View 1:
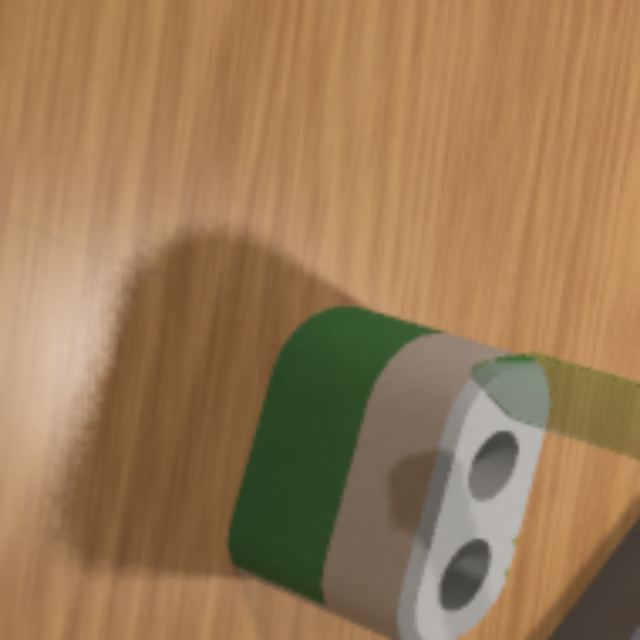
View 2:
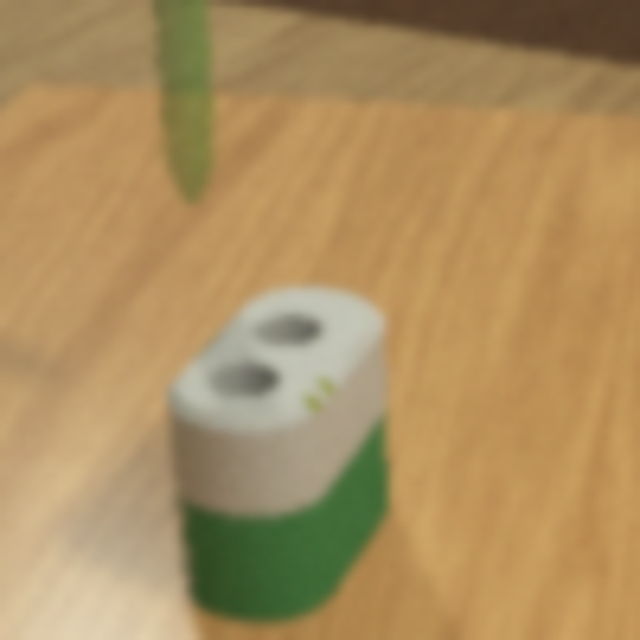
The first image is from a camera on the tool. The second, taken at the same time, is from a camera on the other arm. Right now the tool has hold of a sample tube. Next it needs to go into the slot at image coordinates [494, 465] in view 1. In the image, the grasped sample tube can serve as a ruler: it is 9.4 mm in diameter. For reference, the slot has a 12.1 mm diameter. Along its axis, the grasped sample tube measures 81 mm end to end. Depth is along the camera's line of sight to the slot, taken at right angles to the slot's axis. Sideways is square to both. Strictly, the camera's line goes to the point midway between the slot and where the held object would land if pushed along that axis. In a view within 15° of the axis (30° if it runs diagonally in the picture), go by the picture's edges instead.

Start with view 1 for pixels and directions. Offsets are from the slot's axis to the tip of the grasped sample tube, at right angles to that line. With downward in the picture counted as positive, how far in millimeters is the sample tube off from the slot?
-12.3 mm
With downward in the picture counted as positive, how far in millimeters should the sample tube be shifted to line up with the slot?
+12.3 mm
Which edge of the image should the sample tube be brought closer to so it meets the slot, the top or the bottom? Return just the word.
bottom
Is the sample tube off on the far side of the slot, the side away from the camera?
No
